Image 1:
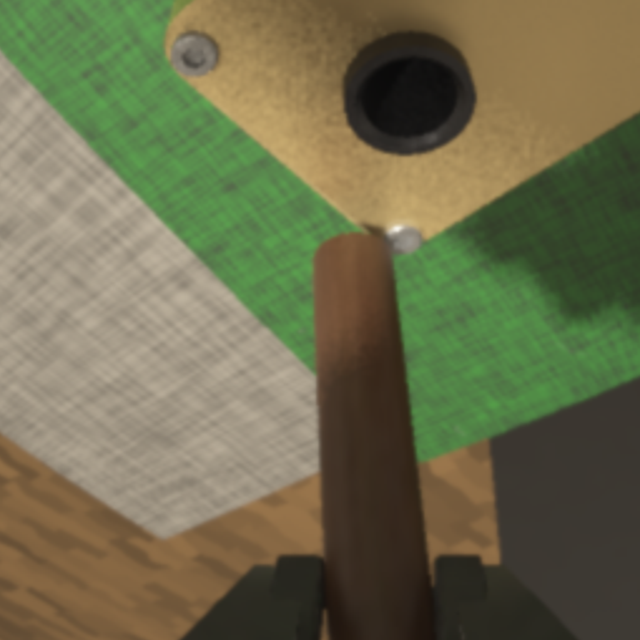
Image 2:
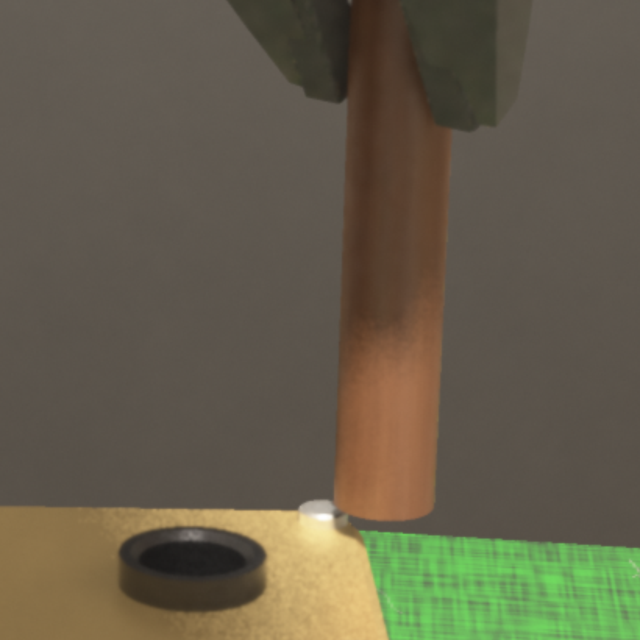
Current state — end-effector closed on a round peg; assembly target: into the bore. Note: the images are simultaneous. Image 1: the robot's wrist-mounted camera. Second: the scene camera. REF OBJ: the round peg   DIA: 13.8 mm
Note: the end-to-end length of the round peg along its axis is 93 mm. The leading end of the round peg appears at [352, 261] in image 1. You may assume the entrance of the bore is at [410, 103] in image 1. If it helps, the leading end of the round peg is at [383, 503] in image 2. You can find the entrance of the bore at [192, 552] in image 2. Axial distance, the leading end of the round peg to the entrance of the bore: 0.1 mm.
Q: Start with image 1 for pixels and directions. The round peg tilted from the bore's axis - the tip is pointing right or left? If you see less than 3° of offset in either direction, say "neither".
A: neither
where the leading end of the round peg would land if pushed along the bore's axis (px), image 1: [352, 261]
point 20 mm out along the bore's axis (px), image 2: [194, 407]
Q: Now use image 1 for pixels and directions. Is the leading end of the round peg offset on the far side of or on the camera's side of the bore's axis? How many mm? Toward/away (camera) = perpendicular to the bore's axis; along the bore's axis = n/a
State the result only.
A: 31 mm to the far side
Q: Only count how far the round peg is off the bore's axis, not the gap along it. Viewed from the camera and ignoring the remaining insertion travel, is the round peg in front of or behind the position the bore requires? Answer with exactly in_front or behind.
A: behind
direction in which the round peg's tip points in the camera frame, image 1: [-0.07, -0.73, 0.68]
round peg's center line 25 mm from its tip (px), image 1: [361, 380]
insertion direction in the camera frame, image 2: [0.01, 0.96, 0.27]
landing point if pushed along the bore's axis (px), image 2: [383, 504]
